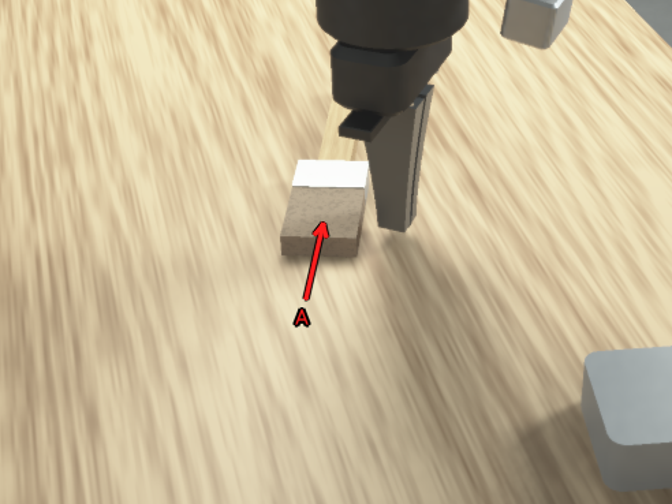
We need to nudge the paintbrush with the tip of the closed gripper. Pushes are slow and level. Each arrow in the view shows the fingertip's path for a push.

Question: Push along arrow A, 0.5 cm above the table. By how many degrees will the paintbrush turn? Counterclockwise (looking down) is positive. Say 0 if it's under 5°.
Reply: 0
